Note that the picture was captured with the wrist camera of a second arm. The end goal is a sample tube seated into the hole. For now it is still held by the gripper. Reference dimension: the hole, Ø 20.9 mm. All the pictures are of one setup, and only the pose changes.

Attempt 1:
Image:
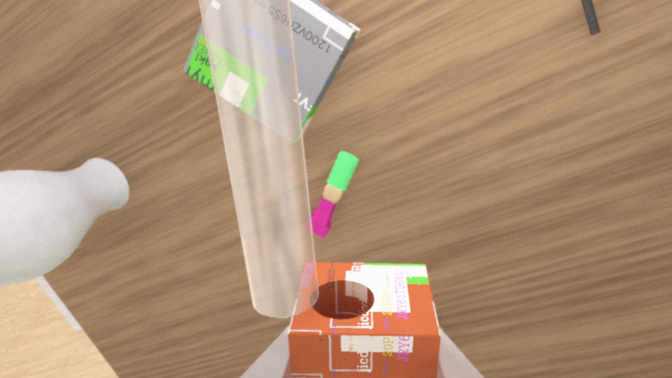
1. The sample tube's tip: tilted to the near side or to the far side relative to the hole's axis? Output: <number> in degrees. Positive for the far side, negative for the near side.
-1
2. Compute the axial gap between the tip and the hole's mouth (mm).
3.4 mm

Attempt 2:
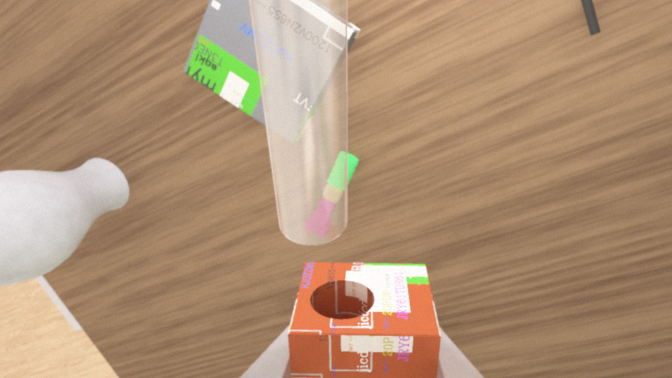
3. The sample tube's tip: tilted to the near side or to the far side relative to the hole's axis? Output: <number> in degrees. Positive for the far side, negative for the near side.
+16
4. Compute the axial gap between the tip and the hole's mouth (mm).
27.1 mm
